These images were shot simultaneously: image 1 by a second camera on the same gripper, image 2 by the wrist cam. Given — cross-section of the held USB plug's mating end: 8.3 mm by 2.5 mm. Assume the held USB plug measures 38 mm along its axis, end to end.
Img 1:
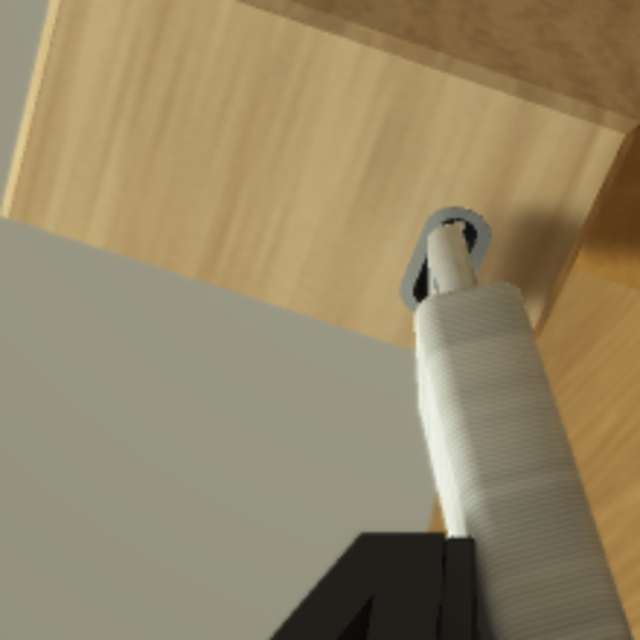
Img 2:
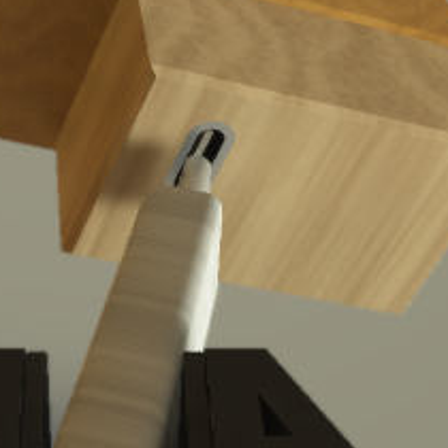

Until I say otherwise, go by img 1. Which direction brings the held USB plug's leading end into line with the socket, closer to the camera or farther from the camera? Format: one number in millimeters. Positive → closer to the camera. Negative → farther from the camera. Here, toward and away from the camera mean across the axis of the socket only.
-1.7
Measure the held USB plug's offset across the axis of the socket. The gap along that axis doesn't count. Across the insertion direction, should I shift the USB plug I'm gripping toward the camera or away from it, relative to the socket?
I should shift it away from the camera.
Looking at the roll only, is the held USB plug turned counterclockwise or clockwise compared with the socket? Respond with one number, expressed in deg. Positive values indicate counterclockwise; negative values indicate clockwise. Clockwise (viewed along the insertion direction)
20
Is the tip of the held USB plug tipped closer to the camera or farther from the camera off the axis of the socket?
Closer
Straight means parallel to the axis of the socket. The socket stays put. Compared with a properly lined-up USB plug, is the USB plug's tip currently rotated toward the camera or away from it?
The tip is rotated 4° toward the camera.
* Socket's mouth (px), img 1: x=444, y=263
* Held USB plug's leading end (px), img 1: x=445, y=264
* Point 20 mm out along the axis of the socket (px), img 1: x=394, y=498
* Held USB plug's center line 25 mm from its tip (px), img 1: x=539, y=608
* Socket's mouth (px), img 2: x=198, y=161
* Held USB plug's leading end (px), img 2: x=197, y=189
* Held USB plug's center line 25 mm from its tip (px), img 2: x=134, y=400
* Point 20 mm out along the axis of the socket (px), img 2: x=237, y=343
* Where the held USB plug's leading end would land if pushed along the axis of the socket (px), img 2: x=193, y=174
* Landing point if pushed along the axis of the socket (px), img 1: x=449, y=245
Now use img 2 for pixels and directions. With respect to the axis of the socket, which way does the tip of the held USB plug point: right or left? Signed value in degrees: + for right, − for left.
18
